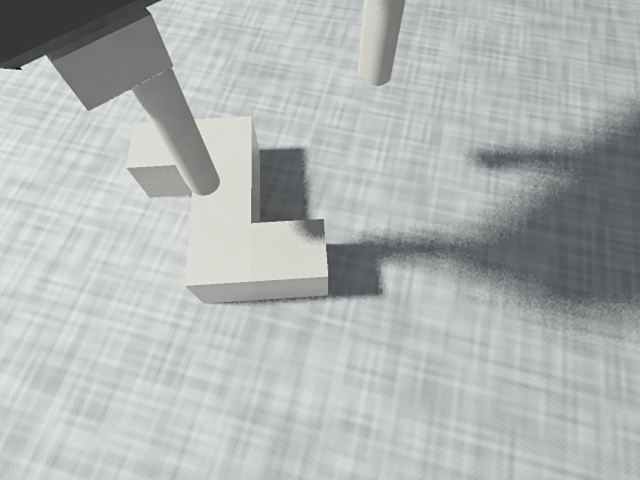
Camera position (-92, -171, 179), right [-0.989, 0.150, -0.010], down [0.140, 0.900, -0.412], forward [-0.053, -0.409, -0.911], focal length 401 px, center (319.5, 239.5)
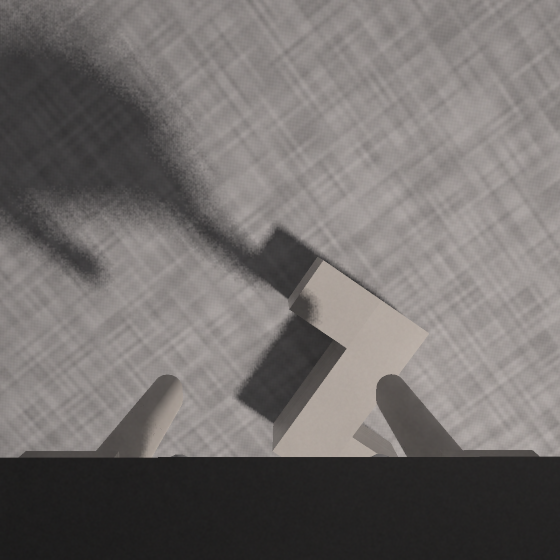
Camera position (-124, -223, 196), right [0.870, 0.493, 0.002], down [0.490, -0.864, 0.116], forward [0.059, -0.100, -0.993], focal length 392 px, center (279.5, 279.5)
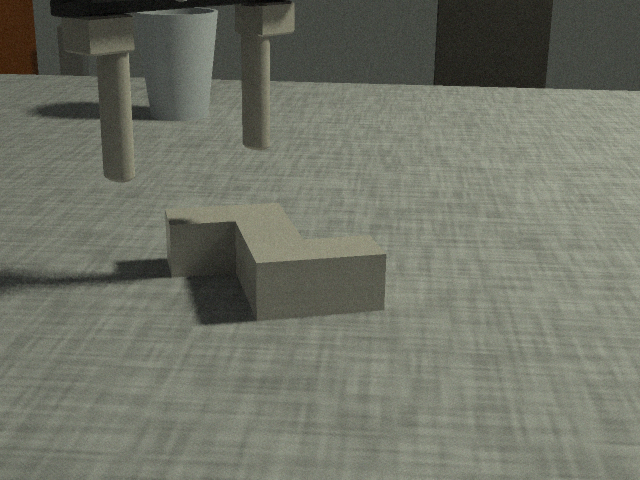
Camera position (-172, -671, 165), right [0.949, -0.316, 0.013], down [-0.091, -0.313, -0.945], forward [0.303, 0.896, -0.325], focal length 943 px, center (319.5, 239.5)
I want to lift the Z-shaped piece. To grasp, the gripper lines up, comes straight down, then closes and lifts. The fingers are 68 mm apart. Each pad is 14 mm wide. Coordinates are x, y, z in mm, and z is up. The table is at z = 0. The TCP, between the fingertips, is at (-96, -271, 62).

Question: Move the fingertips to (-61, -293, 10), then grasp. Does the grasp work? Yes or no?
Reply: Yes
